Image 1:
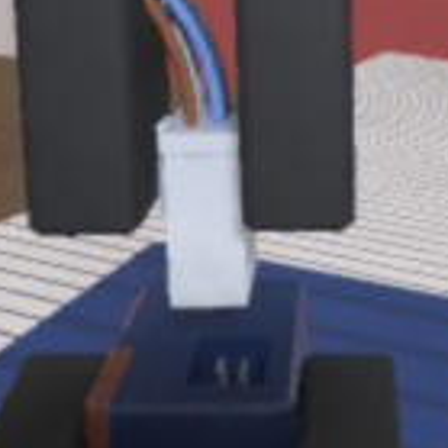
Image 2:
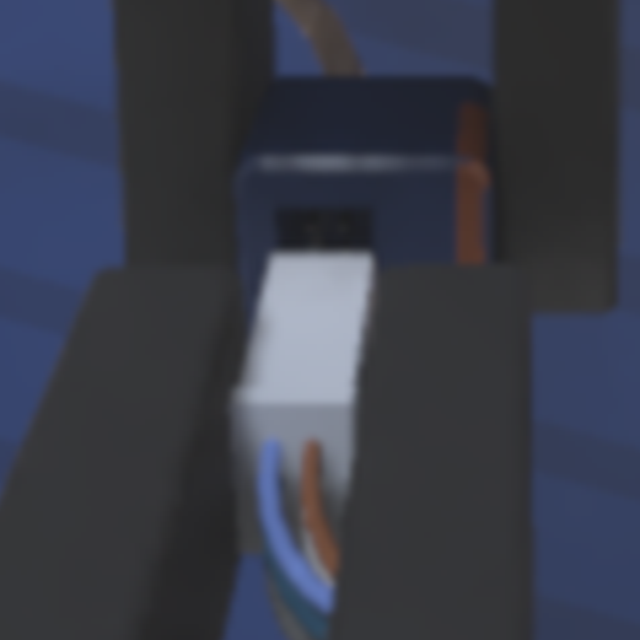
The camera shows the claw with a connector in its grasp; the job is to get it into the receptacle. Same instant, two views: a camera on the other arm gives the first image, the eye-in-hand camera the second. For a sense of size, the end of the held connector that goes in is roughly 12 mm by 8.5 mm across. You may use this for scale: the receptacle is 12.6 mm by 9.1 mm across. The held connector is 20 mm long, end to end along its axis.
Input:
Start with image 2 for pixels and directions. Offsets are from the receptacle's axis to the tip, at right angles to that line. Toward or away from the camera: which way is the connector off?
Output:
Toward the camera

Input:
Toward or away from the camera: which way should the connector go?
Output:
Away from the camera

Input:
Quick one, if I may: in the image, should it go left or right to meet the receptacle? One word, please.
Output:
left
